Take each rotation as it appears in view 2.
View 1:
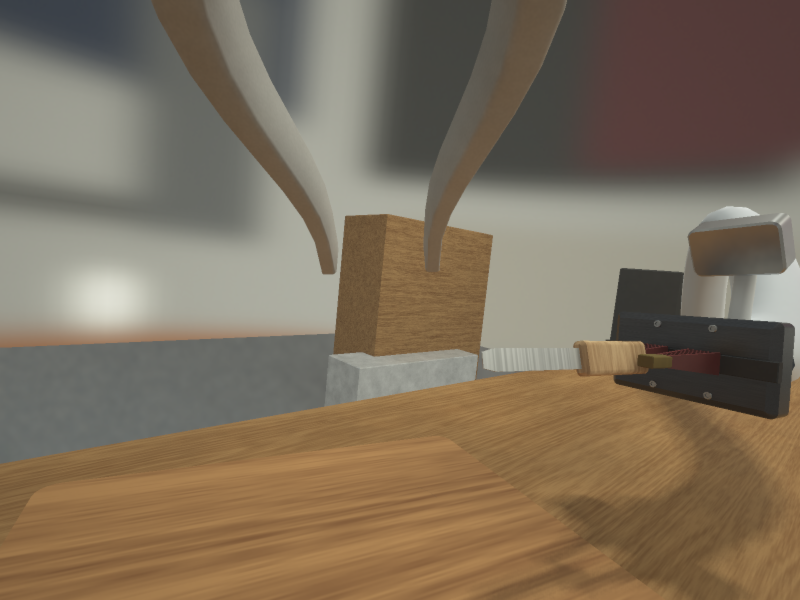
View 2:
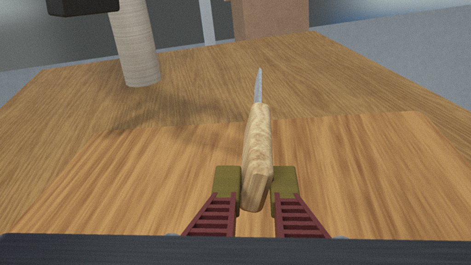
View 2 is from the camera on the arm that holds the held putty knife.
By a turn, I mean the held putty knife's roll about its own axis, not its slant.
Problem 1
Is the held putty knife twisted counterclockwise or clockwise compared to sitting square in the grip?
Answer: clockwise
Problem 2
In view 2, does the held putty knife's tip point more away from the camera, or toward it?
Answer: away
